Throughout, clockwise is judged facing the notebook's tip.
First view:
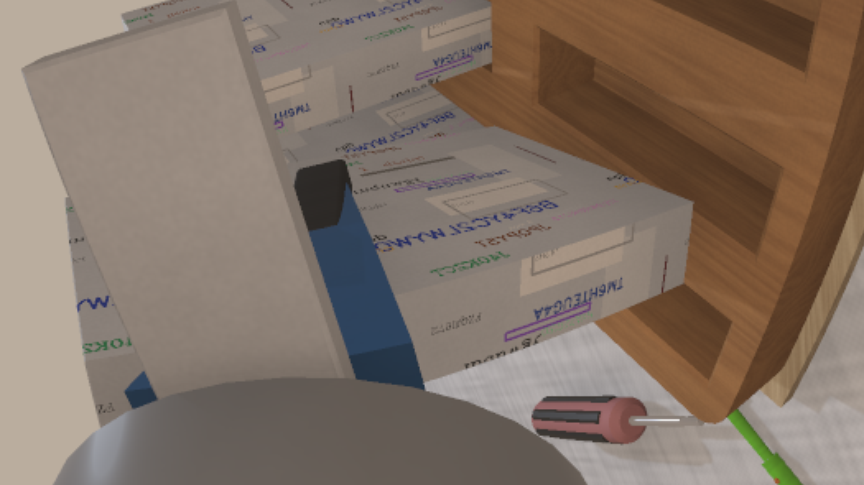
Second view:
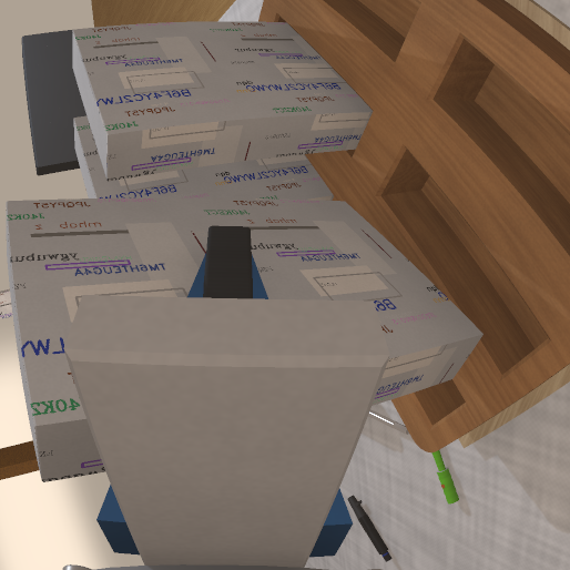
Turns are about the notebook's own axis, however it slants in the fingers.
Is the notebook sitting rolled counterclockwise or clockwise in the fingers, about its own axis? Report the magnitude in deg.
Counterclockwise, 3°
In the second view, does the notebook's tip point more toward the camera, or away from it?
Away
